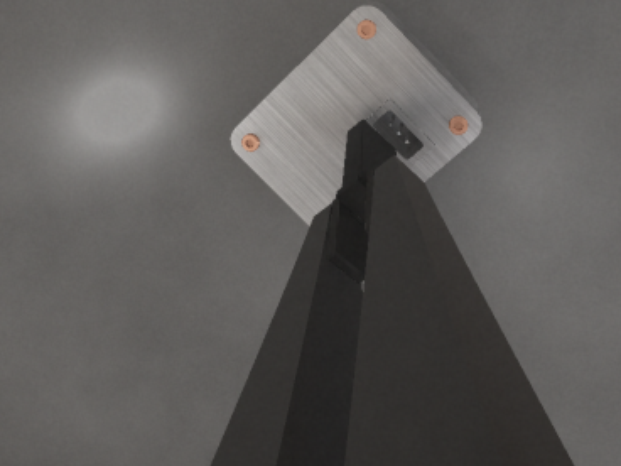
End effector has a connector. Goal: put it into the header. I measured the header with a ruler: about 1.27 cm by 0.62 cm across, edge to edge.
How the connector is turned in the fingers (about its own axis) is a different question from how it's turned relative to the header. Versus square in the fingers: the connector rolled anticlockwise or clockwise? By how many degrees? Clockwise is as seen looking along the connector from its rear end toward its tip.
0 degrees
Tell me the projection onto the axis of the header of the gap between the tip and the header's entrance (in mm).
4.7 mm
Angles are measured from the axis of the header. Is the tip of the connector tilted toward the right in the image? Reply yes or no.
no
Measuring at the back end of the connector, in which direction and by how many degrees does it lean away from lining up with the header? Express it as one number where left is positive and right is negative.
-11°
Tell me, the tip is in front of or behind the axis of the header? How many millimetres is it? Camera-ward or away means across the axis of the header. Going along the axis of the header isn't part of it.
Behind, 2.0 mm
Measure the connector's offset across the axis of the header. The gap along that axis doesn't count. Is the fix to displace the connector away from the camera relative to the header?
No
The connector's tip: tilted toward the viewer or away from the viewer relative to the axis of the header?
Toward
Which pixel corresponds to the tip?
[371, 140]
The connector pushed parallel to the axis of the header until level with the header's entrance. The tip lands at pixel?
[374, 134]
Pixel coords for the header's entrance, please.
[398, 135]
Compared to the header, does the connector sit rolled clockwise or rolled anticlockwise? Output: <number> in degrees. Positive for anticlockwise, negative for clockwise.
-3
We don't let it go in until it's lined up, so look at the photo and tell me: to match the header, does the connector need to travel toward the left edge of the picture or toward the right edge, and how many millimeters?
Toward the right edge, 5.6 mm
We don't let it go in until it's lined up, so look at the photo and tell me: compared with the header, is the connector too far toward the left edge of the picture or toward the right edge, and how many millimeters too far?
Toward the left edge, 5.6 mm
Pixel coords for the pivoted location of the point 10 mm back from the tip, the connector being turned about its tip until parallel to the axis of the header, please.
[365, 154]
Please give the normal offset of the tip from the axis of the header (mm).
6.0 mm
